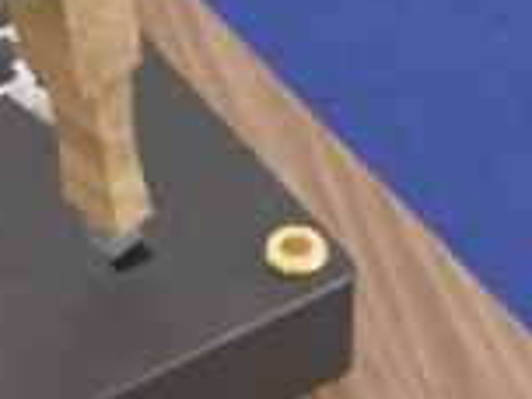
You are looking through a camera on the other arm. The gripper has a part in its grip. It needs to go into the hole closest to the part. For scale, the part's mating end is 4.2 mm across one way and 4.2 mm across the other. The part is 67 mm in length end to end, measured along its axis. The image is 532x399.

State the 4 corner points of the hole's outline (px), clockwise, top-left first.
[99, 249], [134, 233], [154, 257], [118, 274]
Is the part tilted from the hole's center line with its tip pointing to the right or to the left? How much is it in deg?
3 degrees right
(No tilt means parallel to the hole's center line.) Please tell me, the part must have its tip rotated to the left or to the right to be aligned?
To the left.
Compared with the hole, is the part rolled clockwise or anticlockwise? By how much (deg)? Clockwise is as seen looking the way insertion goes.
Can't tell exactly from this view: somewhere between 9 degrees anticlockwise and 39 degrees anticlockwise. I'd look again from closer, or from another side.
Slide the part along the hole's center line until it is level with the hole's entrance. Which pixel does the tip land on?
[118, 272]
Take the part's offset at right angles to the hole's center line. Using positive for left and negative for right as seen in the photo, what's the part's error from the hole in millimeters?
+1.1 mm
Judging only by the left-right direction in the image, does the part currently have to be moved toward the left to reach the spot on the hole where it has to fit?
No
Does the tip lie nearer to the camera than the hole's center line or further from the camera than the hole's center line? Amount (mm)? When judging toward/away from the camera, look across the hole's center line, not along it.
2.6 mm nearer
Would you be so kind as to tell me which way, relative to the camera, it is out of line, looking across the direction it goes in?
Toward the camera
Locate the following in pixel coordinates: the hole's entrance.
[126, 253]
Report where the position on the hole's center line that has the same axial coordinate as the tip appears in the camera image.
[122, 221]
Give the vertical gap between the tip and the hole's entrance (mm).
5.0
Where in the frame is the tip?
[114, 239]
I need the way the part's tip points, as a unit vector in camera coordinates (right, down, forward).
[0.03, 0.70, 0.71]
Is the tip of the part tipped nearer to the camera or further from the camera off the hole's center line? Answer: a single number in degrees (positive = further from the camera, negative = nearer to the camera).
1
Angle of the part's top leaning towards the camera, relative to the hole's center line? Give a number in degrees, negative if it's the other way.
1
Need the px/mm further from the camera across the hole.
6.5
